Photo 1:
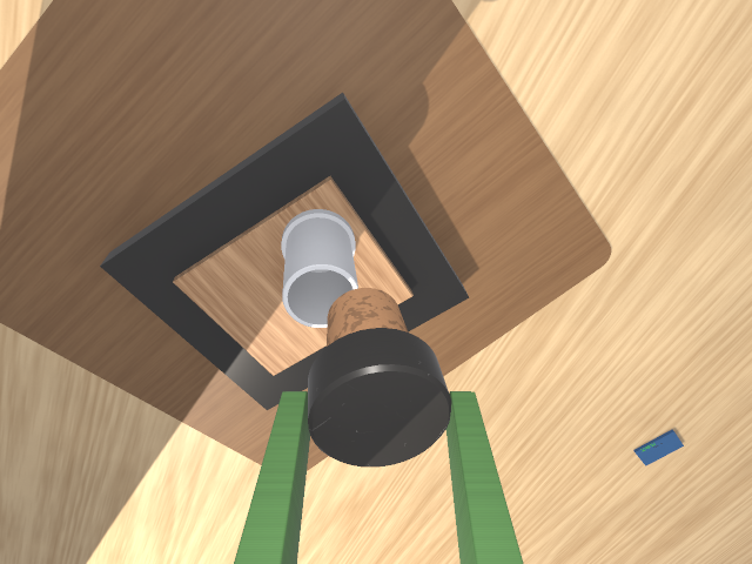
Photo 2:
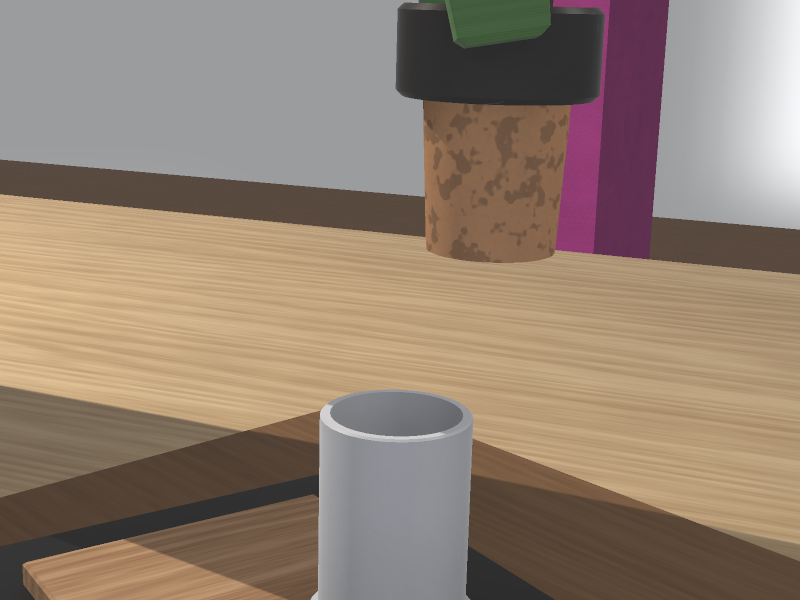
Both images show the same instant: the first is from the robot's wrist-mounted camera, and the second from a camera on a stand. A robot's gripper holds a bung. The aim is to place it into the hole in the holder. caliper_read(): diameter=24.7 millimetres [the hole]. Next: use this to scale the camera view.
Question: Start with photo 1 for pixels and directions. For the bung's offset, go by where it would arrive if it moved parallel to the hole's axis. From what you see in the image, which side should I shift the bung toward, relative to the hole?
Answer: The left
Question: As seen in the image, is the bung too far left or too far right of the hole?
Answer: Too far right
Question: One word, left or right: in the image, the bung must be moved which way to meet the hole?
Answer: left
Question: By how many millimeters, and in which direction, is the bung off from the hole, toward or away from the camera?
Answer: 13.8 mm toward the camera
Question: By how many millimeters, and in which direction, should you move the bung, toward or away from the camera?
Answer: 13.8 mm away from the camera
